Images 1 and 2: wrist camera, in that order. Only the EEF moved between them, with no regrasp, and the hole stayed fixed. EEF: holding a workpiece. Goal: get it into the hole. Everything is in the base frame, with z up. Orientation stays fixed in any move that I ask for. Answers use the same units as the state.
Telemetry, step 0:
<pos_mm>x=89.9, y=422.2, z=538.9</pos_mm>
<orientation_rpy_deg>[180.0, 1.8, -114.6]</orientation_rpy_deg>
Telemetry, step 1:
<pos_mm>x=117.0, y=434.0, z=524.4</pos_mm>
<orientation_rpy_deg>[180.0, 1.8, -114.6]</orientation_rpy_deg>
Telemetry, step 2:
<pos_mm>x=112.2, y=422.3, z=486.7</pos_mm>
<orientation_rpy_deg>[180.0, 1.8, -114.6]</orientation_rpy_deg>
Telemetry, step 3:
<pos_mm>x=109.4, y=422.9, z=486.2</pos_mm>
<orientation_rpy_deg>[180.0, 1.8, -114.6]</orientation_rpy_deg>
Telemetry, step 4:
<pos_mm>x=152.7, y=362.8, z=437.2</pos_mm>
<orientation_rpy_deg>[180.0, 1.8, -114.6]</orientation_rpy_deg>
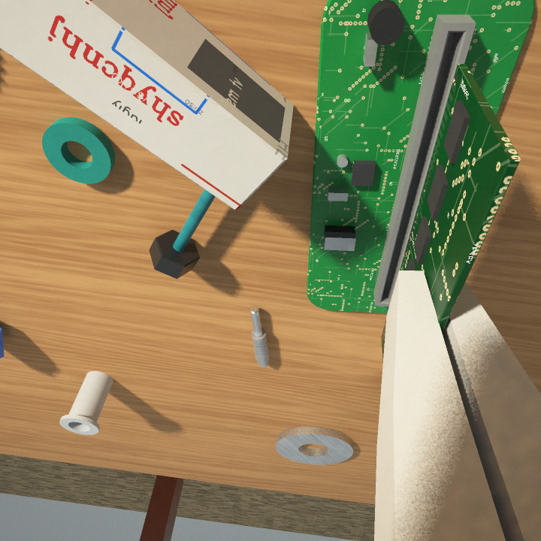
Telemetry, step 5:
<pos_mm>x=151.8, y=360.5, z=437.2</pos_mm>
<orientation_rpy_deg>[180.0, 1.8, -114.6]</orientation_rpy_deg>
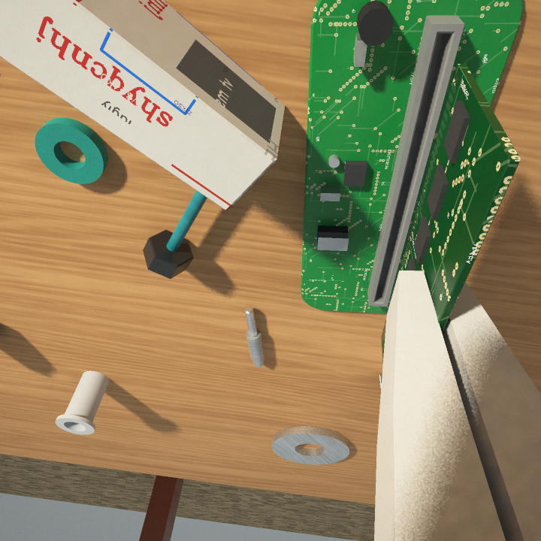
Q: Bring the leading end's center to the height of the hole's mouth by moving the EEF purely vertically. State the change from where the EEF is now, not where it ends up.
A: x=0.0, y=0.0, z=-16.8

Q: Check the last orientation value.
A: [180.0, 1.8, -114.6]

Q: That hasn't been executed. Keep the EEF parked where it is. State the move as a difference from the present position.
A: x=0.0, y=0.0, z=0.0
